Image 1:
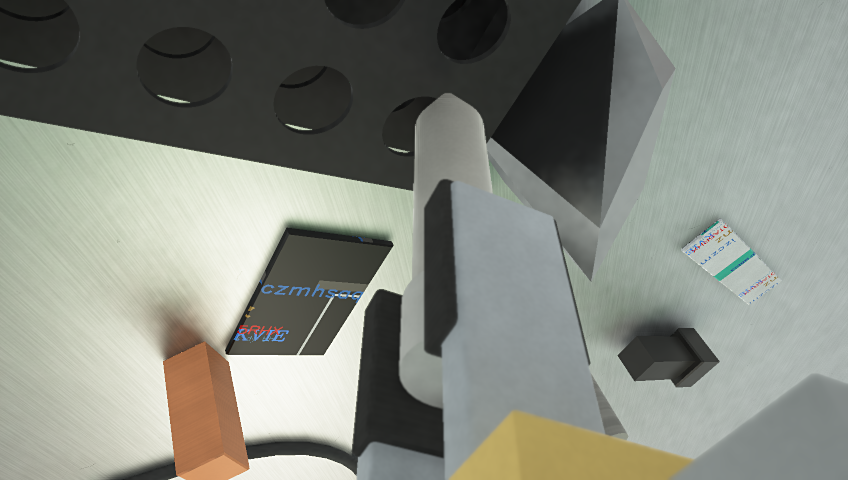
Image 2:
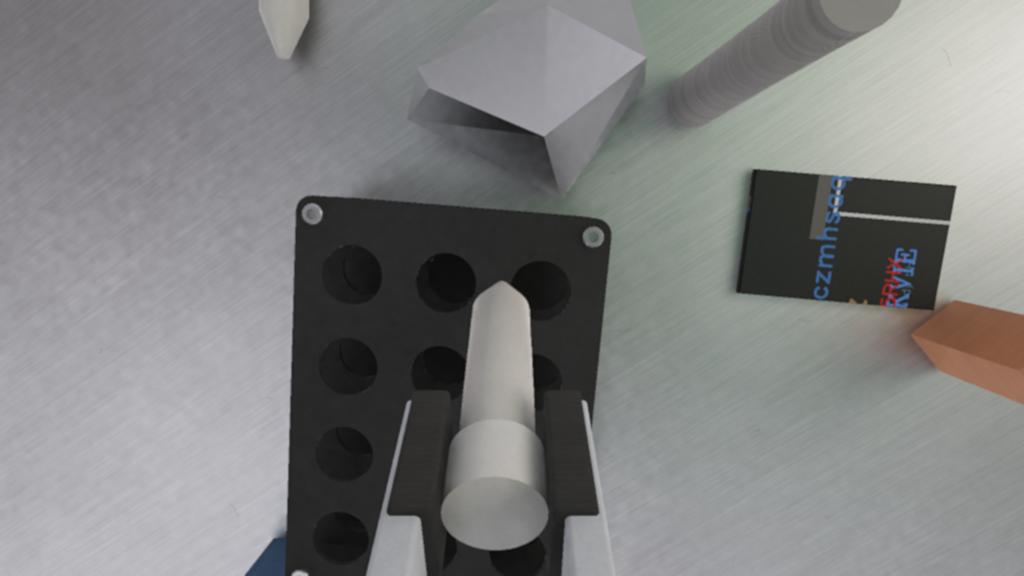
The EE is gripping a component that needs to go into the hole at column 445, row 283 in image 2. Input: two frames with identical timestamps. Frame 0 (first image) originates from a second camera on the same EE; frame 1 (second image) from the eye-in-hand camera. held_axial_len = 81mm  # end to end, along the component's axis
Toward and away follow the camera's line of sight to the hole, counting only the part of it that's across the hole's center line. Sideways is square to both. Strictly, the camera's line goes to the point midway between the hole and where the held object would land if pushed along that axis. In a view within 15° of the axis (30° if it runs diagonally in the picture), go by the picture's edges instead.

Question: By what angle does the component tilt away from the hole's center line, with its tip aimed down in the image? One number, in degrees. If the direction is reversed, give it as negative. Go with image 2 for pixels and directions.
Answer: -22
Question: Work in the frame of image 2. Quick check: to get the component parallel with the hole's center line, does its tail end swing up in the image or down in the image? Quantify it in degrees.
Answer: up, 22°
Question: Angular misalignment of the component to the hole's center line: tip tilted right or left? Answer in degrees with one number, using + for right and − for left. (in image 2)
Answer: -2
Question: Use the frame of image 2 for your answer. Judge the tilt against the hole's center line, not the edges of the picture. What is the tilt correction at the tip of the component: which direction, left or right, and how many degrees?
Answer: Right, 2°
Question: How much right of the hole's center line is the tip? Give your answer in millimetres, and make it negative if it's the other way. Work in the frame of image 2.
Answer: 17.1
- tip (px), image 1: (447, 100)
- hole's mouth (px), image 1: (474, 28)
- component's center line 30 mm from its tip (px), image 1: (451, 171)
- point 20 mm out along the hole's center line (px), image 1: (512, 75)
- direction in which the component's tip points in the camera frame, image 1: [0.00, -0.65, 0.76]
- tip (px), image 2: (501, 286)
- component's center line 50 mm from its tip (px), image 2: (498, 398)
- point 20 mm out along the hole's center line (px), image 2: (434, 292)
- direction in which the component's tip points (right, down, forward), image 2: [0.00, -0.49, 0.87]
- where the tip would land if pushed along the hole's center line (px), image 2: (502, 285)
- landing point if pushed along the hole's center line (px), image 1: (441, 90)
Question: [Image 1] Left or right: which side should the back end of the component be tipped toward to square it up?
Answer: Right
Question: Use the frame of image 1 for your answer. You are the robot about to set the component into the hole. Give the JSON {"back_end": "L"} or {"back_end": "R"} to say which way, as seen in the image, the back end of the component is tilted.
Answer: {"back_end": "L"}
